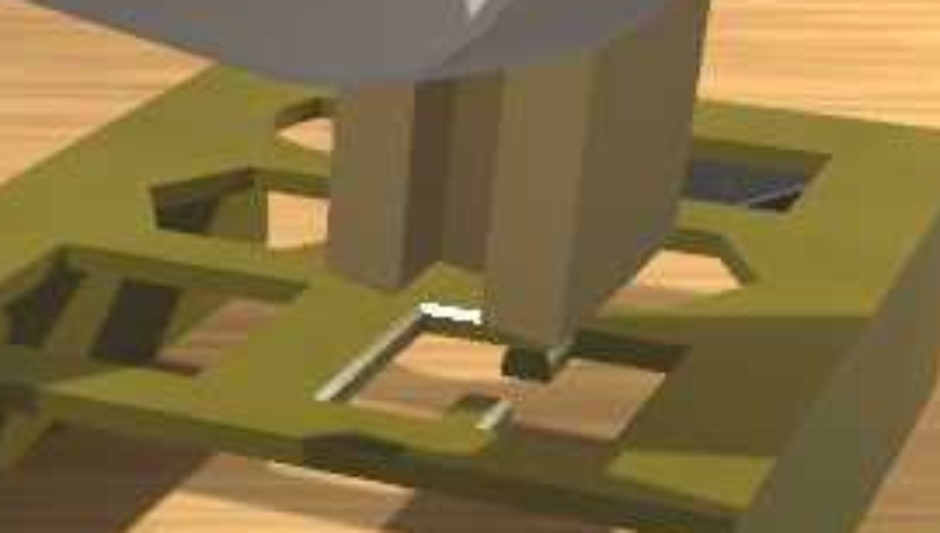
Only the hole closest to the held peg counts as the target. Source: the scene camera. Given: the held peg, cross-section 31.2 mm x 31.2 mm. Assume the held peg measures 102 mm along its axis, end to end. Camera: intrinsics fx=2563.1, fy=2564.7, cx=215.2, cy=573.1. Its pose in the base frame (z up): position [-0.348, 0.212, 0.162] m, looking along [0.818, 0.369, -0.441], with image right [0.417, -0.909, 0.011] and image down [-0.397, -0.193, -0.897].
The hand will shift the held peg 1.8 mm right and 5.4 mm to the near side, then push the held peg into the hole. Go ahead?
Not yet. That move goes the wrong way. Swing the held peg's back end 2° left and 11° to the far side, pivoting on its leading end. Roll it 8° counterclockwise, as seen from its back end. Move the held peg 1.8 mm right and 5.4 mm to the far side. Then slide it straight in.

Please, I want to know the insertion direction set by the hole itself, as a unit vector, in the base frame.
[0.00, 0.00, -1.00]

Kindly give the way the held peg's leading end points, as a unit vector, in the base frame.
[0.17, 0.10, -0.98]

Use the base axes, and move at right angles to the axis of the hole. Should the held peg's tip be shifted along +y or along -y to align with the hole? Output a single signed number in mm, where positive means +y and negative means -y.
-0.1

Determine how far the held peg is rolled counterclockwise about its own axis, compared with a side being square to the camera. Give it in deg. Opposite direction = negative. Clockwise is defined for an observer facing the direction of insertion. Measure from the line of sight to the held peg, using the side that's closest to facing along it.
-25
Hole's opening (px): (507, 372)
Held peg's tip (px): (500, 261)
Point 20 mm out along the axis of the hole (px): (517, 219)
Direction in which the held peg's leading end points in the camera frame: [-0.03, 0.79, 0.61]
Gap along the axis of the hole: 16.3 mm
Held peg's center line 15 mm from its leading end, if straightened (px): (508, 141)
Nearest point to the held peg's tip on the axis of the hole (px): (516, 248)
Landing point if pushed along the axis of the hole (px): (492, 387)
